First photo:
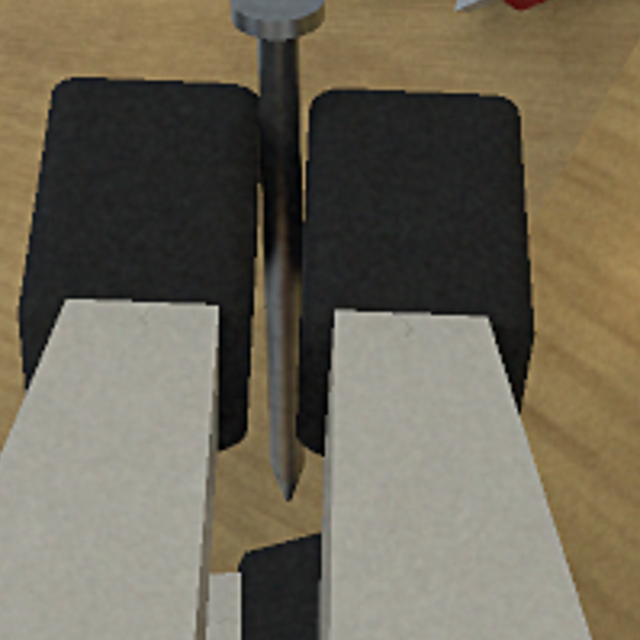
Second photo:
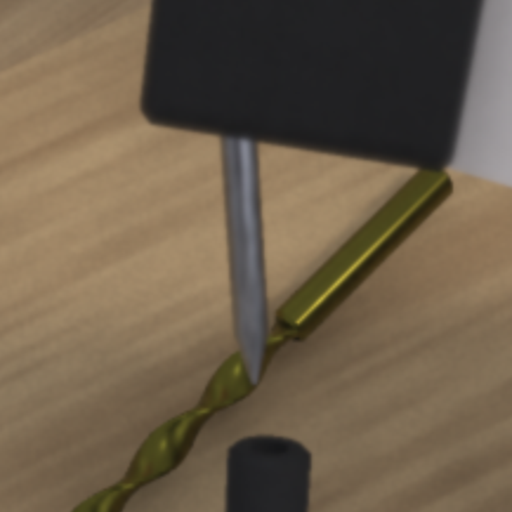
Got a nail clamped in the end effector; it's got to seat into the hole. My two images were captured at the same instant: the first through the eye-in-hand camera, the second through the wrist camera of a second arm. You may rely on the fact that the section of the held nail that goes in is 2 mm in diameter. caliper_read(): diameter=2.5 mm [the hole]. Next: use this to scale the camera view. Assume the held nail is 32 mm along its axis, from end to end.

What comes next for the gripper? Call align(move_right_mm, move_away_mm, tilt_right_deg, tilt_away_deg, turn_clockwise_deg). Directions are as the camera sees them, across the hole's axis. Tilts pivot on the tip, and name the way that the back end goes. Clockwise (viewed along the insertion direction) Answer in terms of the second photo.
align(1.1, 4.2, 6, 1, 0)
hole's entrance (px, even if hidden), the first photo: (362, 575)
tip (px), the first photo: (288, 500)
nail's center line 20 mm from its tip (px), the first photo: (281, 205)
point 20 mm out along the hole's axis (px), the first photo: (375, 323)
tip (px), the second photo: (254, 383)
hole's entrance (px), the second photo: (269, 447)
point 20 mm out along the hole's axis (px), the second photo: (288, 106)
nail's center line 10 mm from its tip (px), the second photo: (243, 206)
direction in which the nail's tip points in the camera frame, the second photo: [0.05, 0.91, 0.41]
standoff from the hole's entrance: 5 mm
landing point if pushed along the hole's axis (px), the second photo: (250, 470)
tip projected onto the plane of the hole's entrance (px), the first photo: (287, 560)

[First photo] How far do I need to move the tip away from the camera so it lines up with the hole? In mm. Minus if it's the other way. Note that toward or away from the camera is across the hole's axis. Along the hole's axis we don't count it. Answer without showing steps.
-1
